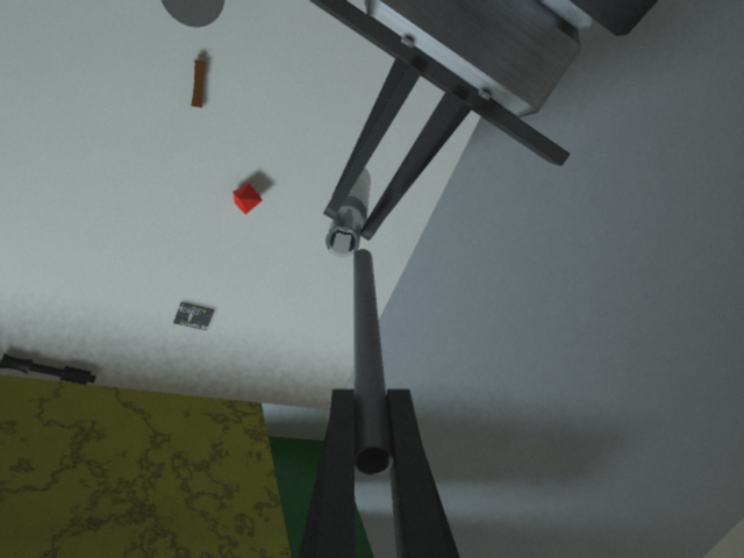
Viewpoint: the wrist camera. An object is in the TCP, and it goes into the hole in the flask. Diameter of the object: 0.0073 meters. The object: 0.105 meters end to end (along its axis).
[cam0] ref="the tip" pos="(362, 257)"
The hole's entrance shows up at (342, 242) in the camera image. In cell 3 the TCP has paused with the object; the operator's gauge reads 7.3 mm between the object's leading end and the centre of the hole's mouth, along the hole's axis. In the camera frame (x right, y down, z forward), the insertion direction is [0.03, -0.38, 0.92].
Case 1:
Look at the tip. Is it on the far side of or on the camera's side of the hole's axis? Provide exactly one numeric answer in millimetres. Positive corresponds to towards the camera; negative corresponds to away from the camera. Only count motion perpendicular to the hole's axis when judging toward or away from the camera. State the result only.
-3
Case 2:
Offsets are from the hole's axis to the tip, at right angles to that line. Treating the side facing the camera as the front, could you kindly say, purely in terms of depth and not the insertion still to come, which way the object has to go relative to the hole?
Toward the front
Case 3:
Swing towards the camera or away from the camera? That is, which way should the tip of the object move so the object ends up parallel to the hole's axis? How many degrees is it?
Away, 1°
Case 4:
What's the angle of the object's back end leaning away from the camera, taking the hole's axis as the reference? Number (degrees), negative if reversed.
+1
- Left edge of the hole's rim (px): (329, 240)
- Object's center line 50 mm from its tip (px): (366, 321)
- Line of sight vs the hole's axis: 18°
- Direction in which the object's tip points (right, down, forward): [-0.02, -0.41, 0.91]
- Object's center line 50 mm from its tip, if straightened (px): (357, 316)
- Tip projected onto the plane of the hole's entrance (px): (363, 251)
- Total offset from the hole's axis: 9 mm
